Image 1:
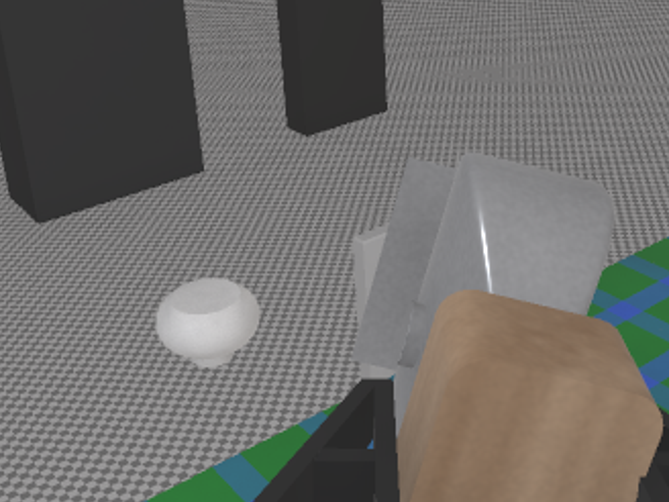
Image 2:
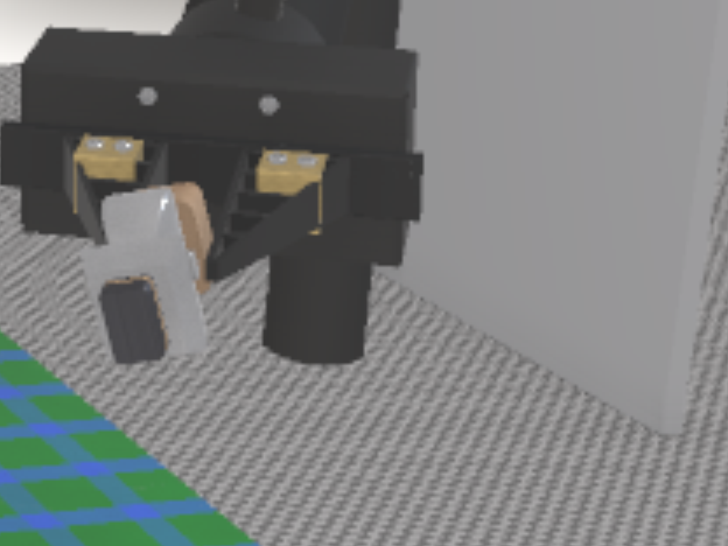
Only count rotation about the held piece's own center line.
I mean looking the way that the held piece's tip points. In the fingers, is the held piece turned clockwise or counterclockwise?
clockwise
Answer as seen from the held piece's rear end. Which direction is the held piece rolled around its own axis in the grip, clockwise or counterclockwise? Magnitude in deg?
clockwise, 14°
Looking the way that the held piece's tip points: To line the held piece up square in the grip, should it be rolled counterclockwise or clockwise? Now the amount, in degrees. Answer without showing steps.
counterclockwise, 14°
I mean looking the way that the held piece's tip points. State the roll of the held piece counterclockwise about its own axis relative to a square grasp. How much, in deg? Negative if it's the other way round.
-14
